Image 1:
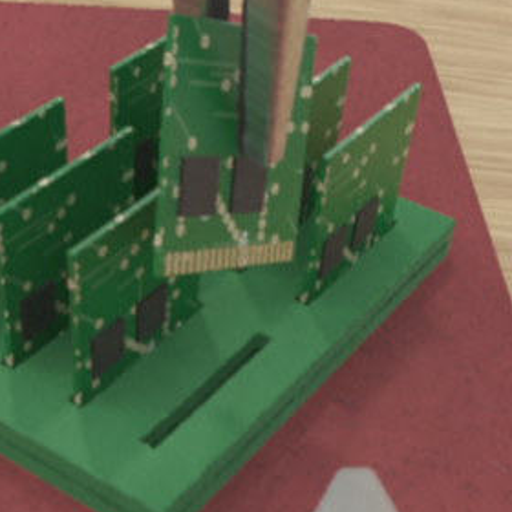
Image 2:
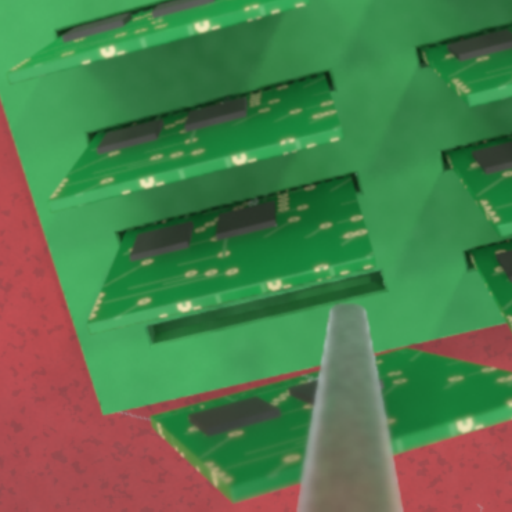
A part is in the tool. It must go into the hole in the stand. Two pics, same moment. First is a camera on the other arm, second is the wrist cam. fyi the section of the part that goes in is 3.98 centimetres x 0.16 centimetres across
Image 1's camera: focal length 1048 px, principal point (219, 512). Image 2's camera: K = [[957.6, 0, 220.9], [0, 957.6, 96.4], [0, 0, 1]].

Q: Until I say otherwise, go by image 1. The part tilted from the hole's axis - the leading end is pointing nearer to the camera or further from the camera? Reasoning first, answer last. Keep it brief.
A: If it were straight, the part would be seen about 54° from end-on
It's seen about 81° from end-on
Its back end leans 81 - 54 = 27° further from the camera, so its leading end points nearer to the camera
=> Nearer
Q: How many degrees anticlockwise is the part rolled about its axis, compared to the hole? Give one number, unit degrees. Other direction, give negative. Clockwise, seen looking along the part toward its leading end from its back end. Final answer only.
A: -6
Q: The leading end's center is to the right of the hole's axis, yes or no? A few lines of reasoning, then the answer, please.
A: Leading end at (228, 268), hole at (209, 386)
Gap along the axis ≈ 27.4 mm
Pushed straight in, it lands at (218, 379)
Its miss has a component of 8.7 px to the right
Scale that way ≈ 4.92 px/mm
Offset = 8.7 / 4.92 = 1.8 mm
=> Yes
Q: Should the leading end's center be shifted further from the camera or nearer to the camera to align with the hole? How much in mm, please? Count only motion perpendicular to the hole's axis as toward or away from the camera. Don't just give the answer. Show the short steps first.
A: Image 1: leading end at (228, 268), hole at (209, 386)
Image 2: leading end at (284, 385), hole at (264, 308)
Let g be the gap along the axis, d the offset away from image 1's camera, and s the offset to the right in image 1
s ≈ 1.8 mm
In image 1 it looks 21.7 mm out along the axis: 0.74 g + 0.68 d = 21.7
In image 2 it looks 10.8 mm out along the axis: 0.41 g - 0.67 d + 0.62 s = 10.8
Solving: g = 27.3 mm, d = 2.2 mm
=> Nearer, 2.2 mm
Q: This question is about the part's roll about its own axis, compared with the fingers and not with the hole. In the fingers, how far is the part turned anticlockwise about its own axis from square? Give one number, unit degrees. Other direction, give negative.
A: 4
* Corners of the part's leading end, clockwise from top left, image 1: (153, 276), (286, 260), (293, 261), (160, 278)
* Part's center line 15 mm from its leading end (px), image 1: (235, 183)
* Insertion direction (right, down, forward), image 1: [-0.07, 0.65, 0.76]
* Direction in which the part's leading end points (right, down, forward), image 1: [-0.08, 0.92, 0.38]
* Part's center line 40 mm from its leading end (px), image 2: (409, 440)
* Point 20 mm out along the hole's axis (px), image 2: (264, 363)
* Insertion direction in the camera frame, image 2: [0.05, -0.20, 0.98]
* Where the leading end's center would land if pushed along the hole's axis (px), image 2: (281, 306)
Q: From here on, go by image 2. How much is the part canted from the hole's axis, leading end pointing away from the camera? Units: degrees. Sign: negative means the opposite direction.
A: 20
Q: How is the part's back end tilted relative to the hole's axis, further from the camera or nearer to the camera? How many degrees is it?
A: Nearer, 20°
